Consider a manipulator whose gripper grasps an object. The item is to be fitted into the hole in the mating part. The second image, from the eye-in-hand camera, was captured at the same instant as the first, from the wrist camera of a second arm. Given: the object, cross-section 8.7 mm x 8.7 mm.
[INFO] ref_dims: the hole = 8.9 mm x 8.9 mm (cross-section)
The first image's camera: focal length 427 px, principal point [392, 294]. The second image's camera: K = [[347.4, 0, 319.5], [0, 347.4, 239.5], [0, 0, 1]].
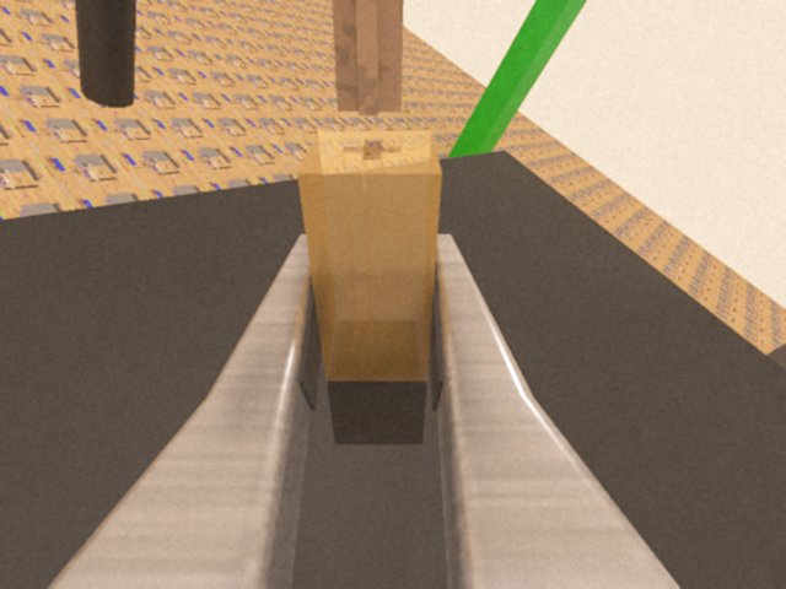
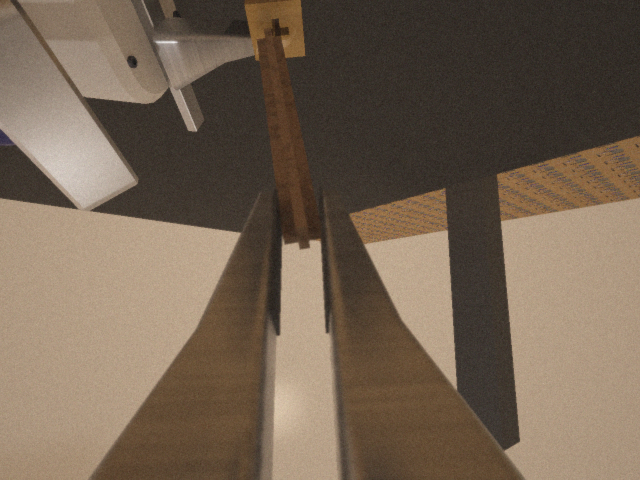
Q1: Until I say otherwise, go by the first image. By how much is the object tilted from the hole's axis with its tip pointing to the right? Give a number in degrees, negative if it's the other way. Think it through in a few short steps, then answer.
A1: Tip at [369, 110]
10 mm back along its center line: [368, 25]
If it were straight, that would be at [367, 25]
The difference has a component of 1.6 px to the right
At about 7.96 px/mm, that's 1.6 / 7.96 = 0.2 mm
Its tail end leans asin(0.2 / 10) = 1° that way, so its tip points to the left
Final answer: -1
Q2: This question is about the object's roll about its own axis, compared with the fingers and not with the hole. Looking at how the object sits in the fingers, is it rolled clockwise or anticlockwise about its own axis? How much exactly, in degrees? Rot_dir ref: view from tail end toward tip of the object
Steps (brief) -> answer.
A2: Across its tip, its midline runs from [338, 109] to [400, 110]
Square in the fingers, that would run from [338, 109] to [400, 111]
So it's rolled about 2° anticlockwise
Final answer: anticlockwise, 2 degrees
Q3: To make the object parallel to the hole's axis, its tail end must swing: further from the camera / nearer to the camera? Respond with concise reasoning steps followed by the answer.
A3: If it were straight, the object would be seen about 76° from end-on
It's seen about 81° from end-on
Its tail end leans 81 - 76 = 5° further from the camera, so its tip points nearer to the camera
Final answer: nearer
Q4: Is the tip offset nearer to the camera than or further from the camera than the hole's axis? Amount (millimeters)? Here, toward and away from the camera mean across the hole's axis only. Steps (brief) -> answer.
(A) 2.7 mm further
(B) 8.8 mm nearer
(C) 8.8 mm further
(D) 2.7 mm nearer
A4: The first image: tip at [369, 110], hole at [372, 149]
The second image: tip at [269, 41], hole at [276, 32]
Let g be the gap along the axis, d the offset away from the first image's camera, and s the offset to the right in the first image
s ≈ -0.2 mm
In the first image it looks 5.2 mm out along the axis: 0.95 g + 0.31 d = 5.2
In the second image it looks -2.7 mm across the axis (right is positive): 0.99 d + 0.17 s = -2.7
Solving: g = 6.4 mm, d = -2.7 mm
Final answer: D
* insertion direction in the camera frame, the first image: [0.00, 0.80, 0.60]
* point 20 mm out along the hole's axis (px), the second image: [277, 60]
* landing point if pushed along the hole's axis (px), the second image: [269, 32]
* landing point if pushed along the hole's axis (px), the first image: [371, 155]
